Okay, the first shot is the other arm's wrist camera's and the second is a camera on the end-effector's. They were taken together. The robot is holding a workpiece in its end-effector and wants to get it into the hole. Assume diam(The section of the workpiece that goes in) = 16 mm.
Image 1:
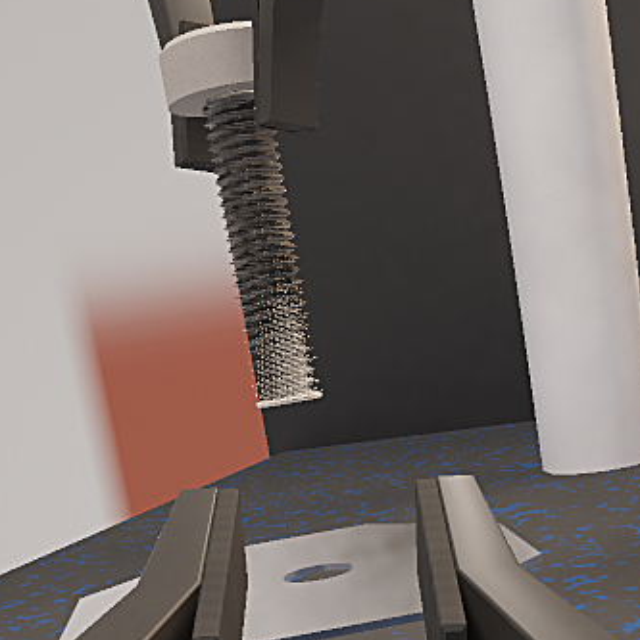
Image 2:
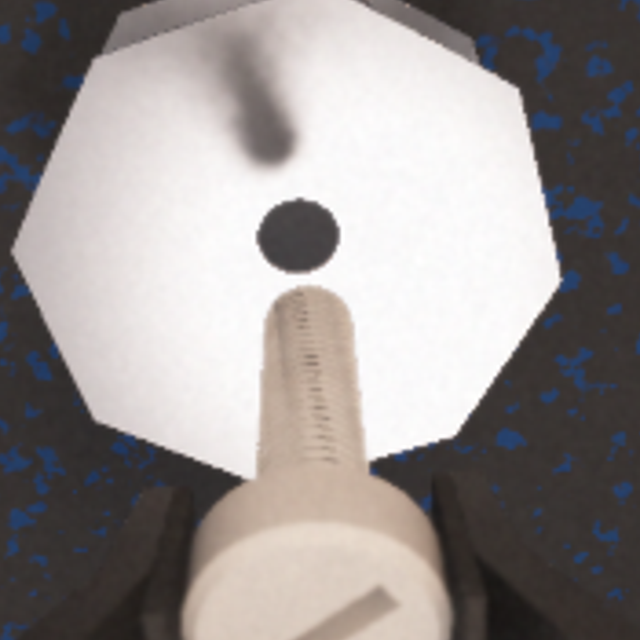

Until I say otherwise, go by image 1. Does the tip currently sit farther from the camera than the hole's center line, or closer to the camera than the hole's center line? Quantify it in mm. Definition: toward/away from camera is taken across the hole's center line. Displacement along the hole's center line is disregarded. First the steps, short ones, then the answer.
Image 1: tip at (289, 402), hole at (318, 572)
Image 2: tip at (308, 323), hole at (298, 237)
Let g be the gap along the axis, d the offset away from image 1's camera, and s the offset to the right in image 1
s ≈ 0.4 mm
In image 1 it looks 40.2 mm out along the axis: 0.98 g + 0.21 d = 40.2
In image 2 it looks -0.1 mm across the axis (right is positive): -0.81 d + 0.59 s = -0.1
Solving: g = 40.9 mm, d = 0.4 mm
Answer: farther, 0.4 mm

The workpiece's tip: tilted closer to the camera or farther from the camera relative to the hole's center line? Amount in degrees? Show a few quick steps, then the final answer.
If it were straight, the workpiece would be seen about 86° from end-on
It's seen about 89° from end-on
Its tail end leans 89 - 86 = 3° farther from the camera, so its tip points closer to the camera
Answer: closer, 3°

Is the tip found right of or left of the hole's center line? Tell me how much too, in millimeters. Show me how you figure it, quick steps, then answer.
Tip at (289, 402), hole at (318, 572)
Gap along the axis ≈ 41.0 mm
Pushed straight in, it lands at (319, 571)
Its miss has a component of 1.6 px right
Scale that way ≈ 4.18 px/mm
Offset = 1.6 / 4.18 = 0.4 mm
Answer: right, 0.4 mm
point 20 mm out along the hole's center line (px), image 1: (303, 491)
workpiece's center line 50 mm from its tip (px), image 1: (250, 183)
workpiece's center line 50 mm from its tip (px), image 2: (312, 484)
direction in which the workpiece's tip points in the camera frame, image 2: [-0.03, -0.61, 0.79]
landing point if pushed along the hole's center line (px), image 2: (297, 234)

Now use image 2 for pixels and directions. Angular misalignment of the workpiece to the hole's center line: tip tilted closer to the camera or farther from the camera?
farther
